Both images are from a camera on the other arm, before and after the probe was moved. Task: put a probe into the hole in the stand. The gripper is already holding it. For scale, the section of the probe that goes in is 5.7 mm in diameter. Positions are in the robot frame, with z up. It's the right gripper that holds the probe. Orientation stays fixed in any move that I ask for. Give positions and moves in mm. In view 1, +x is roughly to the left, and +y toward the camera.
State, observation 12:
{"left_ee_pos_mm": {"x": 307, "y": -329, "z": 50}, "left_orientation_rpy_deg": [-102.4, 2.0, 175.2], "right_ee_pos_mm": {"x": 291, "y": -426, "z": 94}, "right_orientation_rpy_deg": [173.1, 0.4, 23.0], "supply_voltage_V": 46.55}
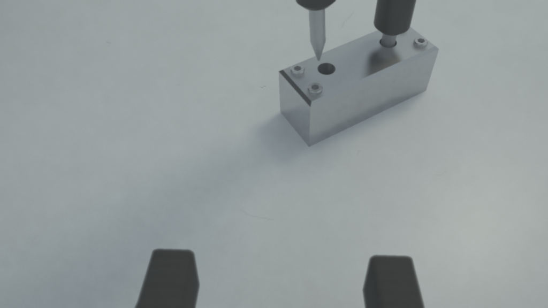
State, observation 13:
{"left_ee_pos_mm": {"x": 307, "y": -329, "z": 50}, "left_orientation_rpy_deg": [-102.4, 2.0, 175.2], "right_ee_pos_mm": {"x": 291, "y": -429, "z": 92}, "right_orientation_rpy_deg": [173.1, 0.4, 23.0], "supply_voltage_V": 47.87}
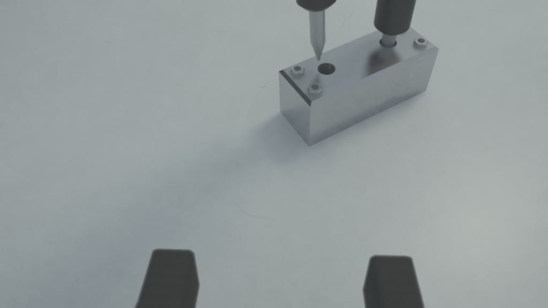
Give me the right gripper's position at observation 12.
{"x": 291, "y": -426, "z": 94}
